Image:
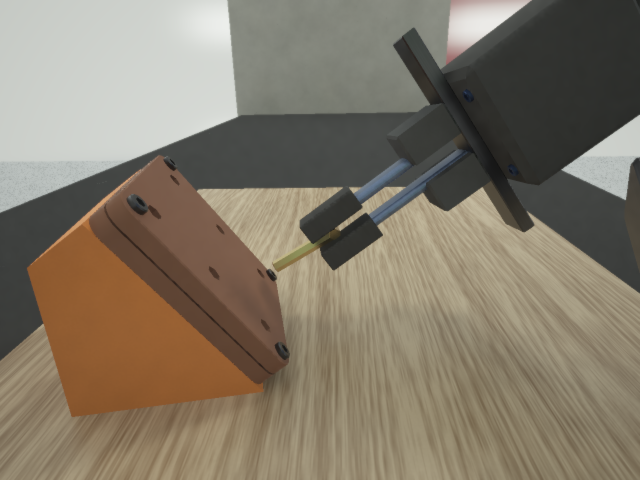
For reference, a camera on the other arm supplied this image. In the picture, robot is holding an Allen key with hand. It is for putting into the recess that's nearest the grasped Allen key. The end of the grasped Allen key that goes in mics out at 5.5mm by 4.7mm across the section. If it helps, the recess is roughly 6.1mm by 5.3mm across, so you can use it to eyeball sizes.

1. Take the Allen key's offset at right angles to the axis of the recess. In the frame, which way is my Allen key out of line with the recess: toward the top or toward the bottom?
bottom

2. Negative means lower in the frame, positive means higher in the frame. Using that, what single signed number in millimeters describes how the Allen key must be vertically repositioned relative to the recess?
+1.5 mm

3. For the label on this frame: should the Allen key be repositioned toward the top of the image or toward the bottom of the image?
Top

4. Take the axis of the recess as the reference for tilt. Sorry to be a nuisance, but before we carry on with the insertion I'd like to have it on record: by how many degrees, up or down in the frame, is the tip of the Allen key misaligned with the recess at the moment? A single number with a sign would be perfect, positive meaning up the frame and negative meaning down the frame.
+6°
